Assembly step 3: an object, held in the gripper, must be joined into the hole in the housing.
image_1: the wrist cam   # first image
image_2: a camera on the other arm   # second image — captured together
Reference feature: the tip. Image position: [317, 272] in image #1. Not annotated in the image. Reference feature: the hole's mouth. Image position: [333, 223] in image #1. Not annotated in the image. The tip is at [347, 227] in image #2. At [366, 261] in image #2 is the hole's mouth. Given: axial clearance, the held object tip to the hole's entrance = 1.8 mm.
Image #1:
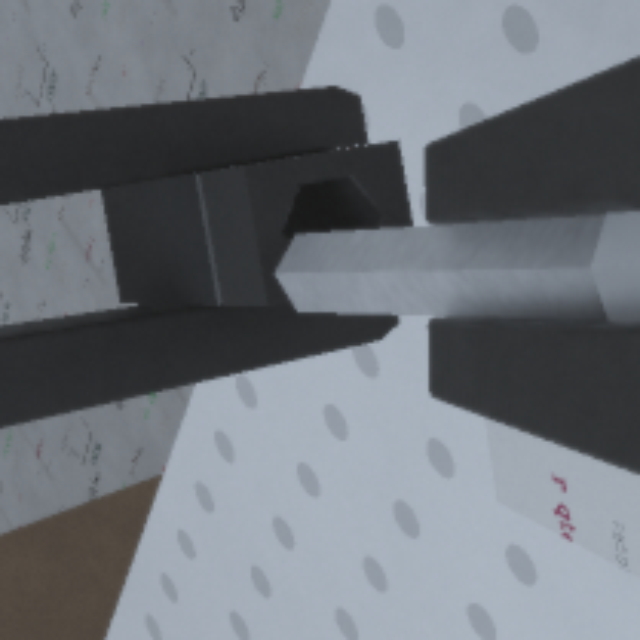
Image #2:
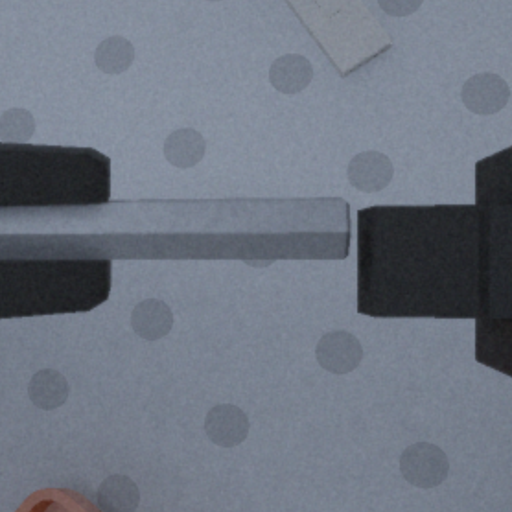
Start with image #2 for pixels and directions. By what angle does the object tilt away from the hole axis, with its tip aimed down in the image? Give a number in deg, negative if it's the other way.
0

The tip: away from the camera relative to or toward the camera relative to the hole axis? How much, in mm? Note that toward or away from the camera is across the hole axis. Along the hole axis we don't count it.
2 mm toward

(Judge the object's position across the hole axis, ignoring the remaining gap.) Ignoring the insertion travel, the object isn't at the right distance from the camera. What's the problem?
It's too close to the camera.

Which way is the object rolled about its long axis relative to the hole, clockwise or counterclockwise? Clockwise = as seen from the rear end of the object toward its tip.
clockwise

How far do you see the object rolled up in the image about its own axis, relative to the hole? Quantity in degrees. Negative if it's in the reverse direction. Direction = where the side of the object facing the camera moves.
-9
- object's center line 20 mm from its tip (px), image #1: [472, 270]
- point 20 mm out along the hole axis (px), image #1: [489, 212]
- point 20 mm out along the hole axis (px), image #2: [129, 261]
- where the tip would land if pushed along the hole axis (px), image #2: [370, 227]
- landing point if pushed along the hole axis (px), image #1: [305, 272]
